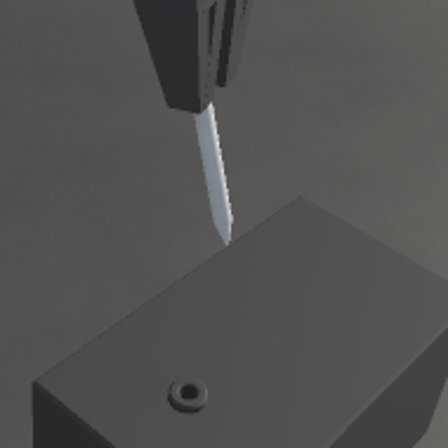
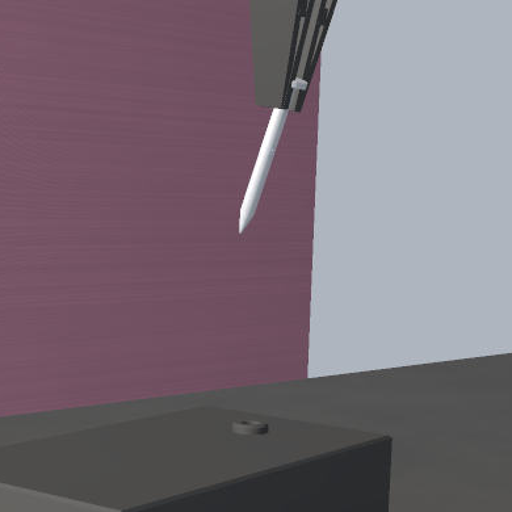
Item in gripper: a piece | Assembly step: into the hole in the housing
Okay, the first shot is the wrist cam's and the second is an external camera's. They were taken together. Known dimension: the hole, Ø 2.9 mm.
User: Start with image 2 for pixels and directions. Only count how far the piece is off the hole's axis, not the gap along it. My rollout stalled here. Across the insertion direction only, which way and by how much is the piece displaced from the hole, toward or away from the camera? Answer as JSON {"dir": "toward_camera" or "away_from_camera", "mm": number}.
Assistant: {"dir": "away_from_camera", "mm": 2}

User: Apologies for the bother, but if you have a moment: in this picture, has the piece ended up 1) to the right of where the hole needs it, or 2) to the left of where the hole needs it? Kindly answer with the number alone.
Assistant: 2

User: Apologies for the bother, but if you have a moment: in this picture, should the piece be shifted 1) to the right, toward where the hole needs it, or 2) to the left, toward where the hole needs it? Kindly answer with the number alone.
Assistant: 1

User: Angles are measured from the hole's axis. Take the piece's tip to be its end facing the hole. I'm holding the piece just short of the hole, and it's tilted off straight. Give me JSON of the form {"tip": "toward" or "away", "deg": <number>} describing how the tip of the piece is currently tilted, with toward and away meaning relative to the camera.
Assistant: {"tip": "away", "deg": 13}

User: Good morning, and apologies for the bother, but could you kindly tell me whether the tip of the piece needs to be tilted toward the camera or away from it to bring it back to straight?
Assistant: Toward

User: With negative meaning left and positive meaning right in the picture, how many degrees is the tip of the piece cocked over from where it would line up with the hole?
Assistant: -16°

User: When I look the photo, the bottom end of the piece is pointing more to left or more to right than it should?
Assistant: left

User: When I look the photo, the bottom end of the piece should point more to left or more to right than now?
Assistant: right
